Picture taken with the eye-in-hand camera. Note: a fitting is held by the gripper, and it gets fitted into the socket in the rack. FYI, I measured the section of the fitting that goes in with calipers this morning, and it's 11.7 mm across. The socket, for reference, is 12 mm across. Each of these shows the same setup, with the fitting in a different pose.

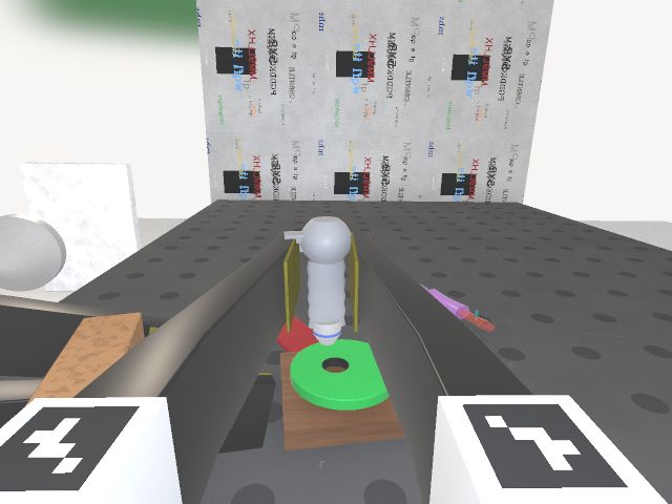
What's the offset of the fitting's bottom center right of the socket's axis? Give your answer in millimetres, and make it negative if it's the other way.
-4

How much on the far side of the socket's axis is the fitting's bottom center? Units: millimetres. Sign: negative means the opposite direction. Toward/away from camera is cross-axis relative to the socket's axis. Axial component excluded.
-3

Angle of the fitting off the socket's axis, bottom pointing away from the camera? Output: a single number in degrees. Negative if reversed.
0.0

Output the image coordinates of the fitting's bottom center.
[327, 341]

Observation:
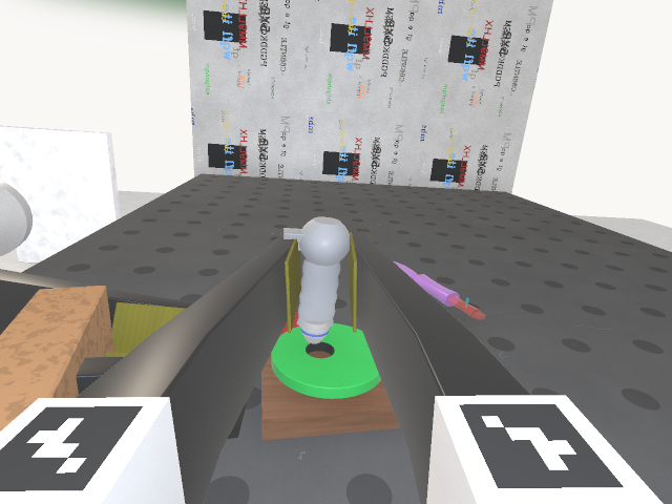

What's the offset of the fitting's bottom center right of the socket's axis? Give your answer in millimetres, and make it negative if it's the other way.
-3

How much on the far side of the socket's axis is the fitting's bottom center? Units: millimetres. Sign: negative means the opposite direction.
6

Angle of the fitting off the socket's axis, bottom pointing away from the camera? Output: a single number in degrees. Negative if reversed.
0.3

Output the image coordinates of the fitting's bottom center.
[313, 339]

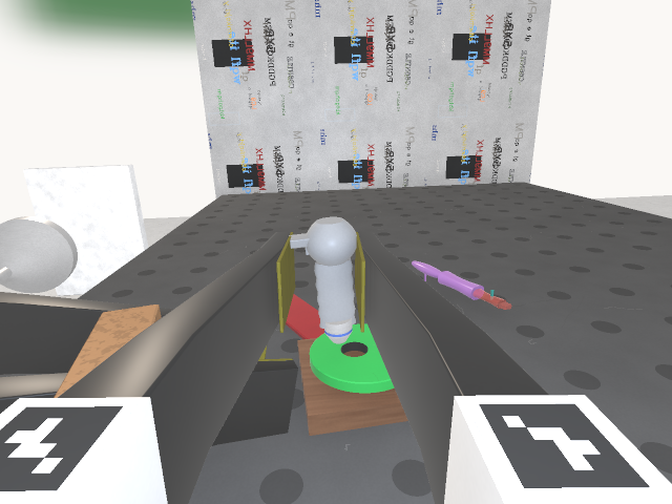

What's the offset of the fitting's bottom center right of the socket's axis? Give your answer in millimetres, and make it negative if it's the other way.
-6

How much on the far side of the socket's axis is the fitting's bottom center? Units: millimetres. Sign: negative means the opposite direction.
-3

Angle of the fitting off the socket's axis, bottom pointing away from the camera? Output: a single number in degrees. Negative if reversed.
1.8

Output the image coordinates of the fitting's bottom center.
[339, 339]

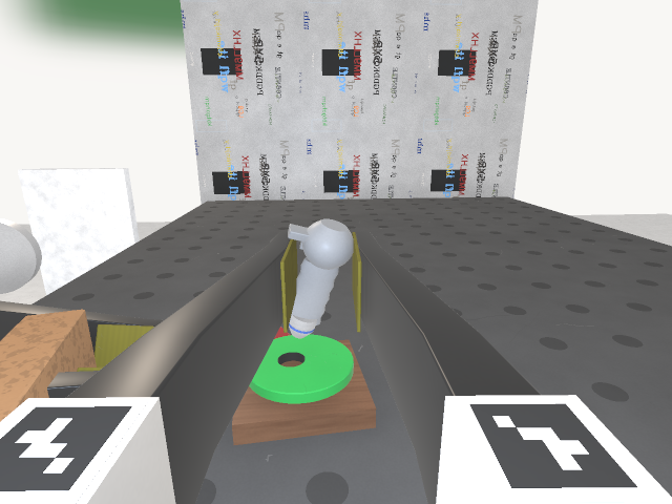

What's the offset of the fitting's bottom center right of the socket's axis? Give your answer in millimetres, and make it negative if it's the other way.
3

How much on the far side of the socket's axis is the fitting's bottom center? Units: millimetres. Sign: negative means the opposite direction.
1

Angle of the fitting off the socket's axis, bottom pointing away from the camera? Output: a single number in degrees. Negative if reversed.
10.4

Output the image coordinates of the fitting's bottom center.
[298, 333]

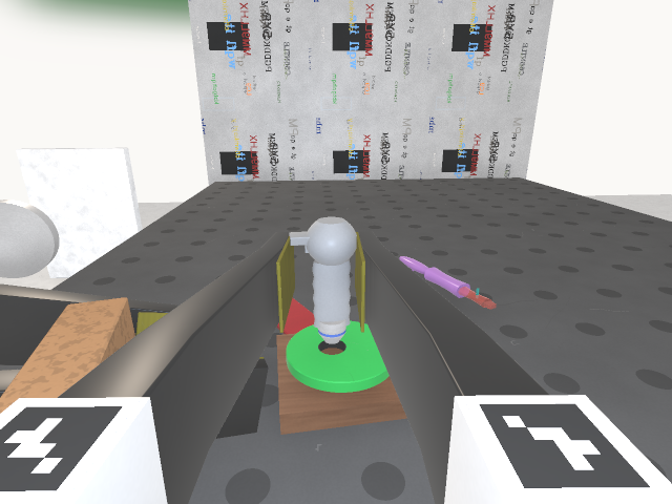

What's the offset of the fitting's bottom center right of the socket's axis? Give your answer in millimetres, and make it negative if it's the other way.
0

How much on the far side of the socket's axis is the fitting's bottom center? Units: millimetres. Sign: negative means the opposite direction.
0

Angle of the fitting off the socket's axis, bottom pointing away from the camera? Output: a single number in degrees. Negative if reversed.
0.0

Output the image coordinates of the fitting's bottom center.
[332, 340]

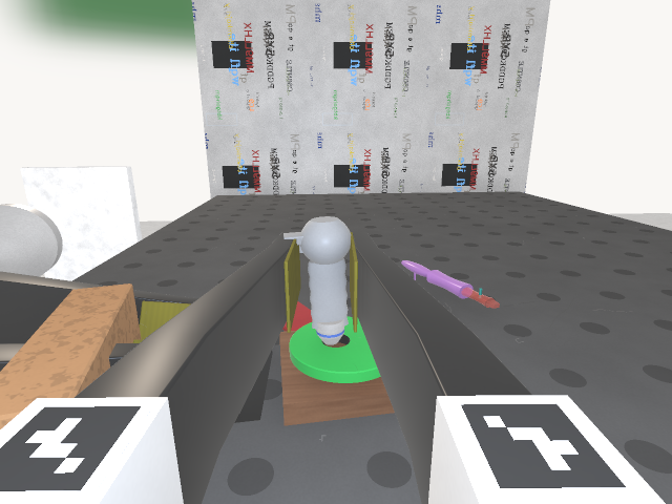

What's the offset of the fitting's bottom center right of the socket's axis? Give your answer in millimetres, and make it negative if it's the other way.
-2

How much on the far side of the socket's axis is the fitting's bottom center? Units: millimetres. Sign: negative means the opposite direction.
-1

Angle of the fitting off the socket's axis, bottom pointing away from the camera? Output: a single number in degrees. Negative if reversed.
0.5

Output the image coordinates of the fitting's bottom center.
[331, 341]

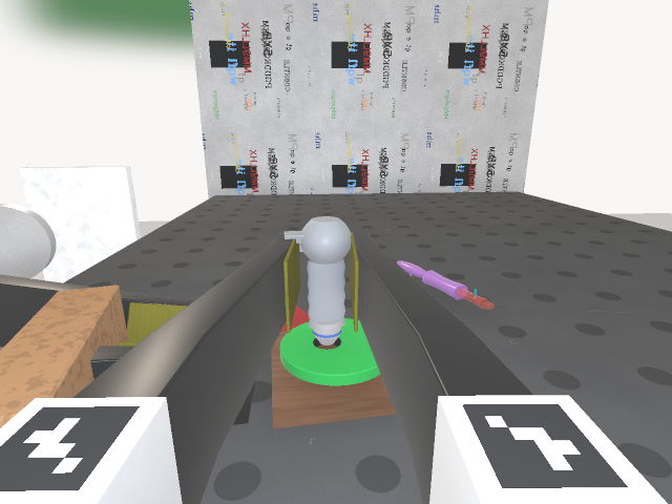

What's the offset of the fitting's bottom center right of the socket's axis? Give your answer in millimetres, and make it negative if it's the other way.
0

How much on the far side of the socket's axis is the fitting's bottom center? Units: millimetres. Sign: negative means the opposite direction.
0

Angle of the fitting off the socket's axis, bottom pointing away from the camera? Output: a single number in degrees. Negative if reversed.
0.0

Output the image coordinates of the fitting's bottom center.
[327, 341]

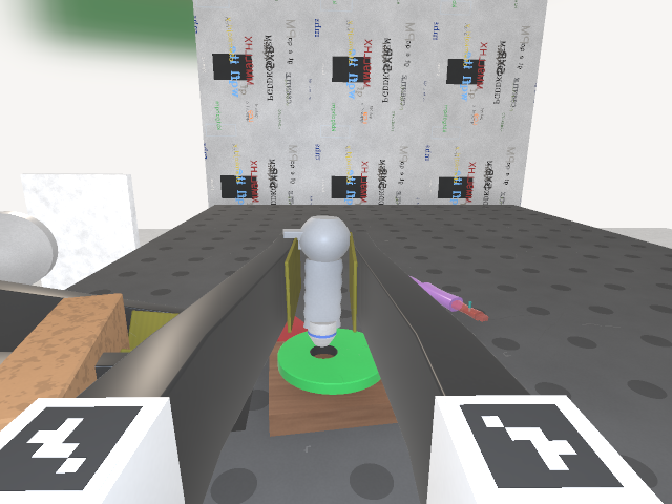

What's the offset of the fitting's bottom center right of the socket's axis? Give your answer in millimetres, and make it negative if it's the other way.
-1

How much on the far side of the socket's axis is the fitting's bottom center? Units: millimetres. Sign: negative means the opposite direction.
-4

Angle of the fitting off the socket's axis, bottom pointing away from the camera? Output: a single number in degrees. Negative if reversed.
-2.5

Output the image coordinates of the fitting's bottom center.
[321, 343]
